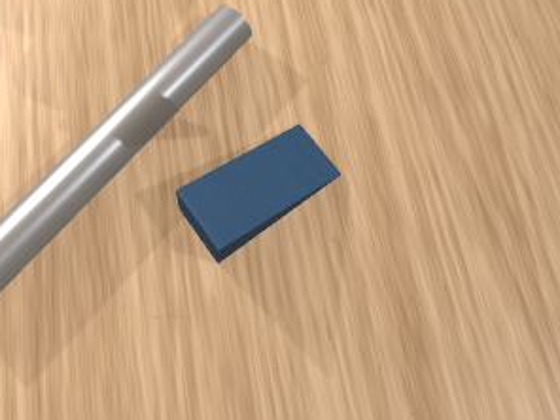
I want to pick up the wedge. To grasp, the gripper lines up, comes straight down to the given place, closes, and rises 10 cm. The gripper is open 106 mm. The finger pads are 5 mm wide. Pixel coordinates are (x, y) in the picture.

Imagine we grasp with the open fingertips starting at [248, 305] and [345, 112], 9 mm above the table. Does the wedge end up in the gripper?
No
